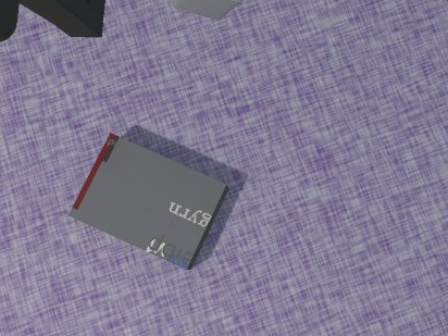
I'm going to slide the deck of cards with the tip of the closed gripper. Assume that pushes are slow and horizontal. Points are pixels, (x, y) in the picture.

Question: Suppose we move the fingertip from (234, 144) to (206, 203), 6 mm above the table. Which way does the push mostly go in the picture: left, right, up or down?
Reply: down

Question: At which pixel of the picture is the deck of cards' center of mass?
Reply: (150, 201)

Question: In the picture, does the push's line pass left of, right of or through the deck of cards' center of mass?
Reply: Right of it

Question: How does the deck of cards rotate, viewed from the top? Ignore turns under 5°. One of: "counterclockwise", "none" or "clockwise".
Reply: clockwise
